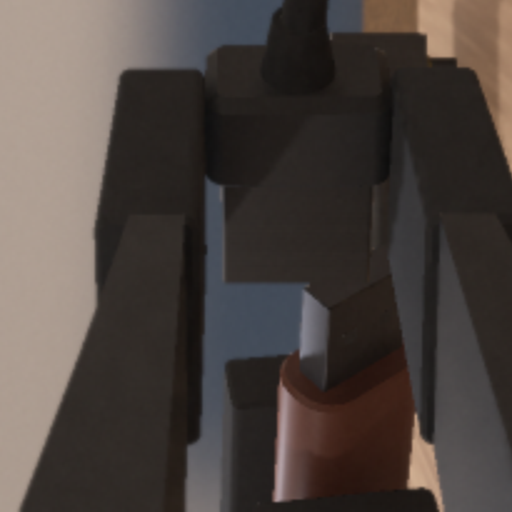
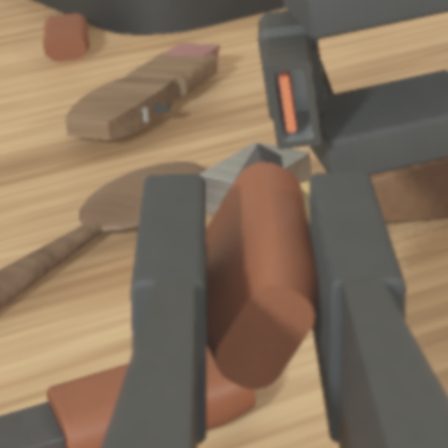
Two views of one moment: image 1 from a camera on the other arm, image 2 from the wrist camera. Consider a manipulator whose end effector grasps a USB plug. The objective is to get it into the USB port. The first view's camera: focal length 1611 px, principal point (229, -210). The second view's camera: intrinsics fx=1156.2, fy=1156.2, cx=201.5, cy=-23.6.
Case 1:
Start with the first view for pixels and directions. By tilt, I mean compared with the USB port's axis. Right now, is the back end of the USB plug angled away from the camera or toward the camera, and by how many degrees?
Toward the camera, 4 degrees
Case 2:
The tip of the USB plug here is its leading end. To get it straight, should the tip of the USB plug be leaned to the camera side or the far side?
Lean it 4° to the camera side.
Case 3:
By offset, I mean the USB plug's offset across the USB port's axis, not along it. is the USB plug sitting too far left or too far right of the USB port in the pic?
too far right
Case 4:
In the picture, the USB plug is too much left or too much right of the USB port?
Too much right
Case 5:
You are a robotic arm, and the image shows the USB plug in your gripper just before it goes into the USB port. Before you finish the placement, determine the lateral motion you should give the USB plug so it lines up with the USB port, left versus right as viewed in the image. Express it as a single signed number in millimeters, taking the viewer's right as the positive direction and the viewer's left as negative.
-6.7 mm
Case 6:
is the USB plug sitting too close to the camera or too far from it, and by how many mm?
too far from the camera, 8.3 mm
